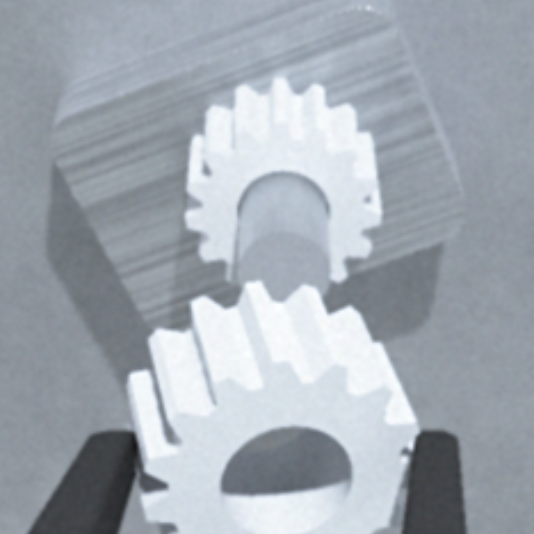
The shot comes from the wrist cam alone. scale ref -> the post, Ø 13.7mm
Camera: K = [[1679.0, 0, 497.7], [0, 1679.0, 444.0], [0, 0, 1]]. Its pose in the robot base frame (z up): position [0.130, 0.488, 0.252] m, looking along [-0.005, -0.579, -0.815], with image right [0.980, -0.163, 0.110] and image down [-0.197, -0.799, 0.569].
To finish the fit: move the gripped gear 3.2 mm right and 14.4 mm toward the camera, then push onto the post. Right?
No. That move goes the wrong way. Tilt the gripped gear's rear end 10 degrees left, pivoting on its leading end. Move the gripped gear 3.2 mm right and 14.4 mm away from the camera. Then push it straight on.

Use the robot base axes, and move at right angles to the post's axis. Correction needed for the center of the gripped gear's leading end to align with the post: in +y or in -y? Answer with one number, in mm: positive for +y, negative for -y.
-14.8

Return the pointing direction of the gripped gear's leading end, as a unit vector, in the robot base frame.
[-0.17, 0.03, -0.98]

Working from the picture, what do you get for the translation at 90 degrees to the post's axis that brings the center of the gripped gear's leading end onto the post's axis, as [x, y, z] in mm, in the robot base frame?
[-0.3, -14.8, 0.0]

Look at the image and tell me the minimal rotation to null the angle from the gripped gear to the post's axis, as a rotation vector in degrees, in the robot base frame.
[-2, -10, 0]

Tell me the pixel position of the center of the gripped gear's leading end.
(259, 399)

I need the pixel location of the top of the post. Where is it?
(284, 273)

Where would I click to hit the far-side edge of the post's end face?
(284, 313)

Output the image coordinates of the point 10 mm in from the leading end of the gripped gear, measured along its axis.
(275, 447)

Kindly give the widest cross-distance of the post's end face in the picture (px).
94 px

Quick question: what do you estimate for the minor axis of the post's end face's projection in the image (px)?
81 px

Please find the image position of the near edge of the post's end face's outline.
(284, 231)

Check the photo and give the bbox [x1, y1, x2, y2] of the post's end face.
[237, 231, 331, 313]

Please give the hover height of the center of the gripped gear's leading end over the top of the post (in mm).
55.9 mm

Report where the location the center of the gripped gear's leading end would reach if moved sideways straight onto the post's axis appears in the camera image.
(287, 500)

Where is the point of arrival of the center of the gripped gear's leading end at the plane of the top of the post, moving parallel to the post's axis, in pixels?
(262, 183)

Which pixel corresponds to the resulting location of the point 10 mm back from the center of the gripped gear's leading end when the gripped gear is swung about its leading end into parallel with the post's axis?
(259, 448)
